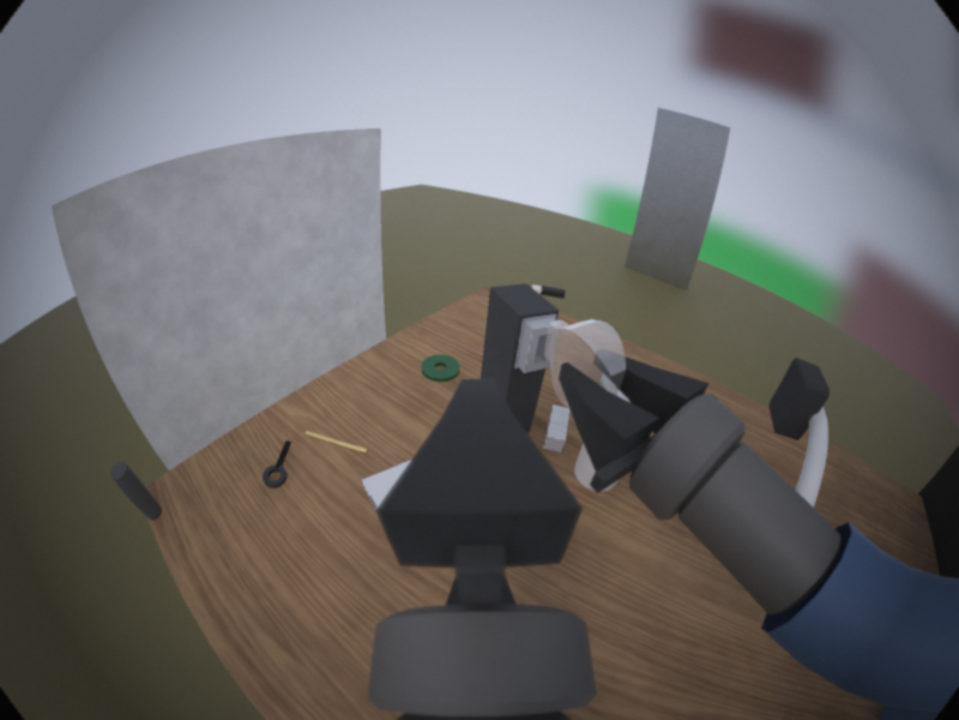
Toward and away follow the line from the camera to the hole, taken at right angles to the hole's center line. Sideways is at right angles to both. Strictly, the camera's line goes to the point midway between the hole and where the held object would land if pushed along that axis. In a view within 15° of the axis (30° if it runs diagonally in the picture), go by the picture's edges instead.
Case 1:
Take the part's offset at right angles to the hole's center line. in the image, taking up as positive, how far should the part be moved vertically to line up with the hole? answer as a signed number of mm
-10 mm
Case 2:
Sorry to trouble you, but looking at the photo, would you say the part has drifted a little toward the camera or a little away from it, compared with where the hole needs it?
toward
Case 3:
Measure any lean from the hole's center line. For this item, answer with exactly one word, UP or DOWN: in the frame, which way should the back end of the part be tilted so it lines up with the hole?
DOWN
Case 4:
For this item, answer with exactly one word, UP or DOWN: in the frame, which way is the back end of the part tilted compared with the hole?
UP
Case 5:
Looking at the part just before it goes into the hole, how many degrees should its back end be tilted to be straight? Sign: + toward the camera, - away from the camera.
+3°
